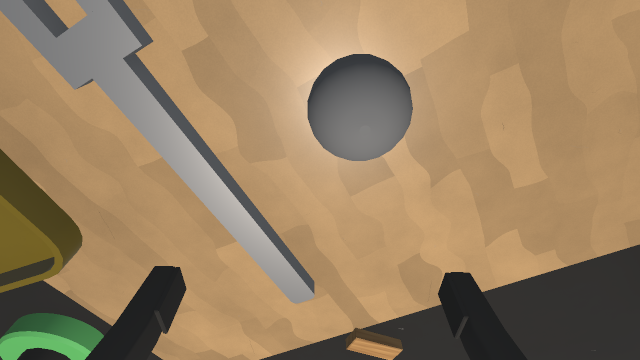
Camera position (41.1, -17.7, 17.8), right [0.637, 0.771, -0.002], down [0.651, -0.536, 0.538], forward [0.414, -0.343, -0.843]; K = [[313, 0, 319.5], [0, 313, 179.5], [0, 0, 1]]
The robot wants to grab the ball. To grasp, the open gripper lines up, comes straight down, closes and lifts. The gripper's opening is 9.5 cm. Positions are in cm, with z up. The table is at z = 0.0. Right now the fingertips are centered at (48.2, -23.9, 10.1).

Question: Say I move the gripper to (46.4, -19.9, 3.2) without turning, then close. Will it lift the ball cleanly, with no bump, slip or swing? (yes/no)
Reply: yes

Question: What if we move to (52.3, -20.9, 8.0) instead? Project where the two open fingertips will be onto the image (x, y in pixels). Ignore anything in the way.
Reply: (317, 260) and (528, 264)

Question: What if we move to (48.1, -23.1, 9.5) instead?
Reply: (201, 256) and (453, 261)

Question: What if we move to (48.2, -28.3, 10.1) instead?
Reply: (117, 323) and (346, 327)

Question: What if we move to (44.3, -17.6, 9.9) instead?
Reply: (215, 85) and (585, 96)
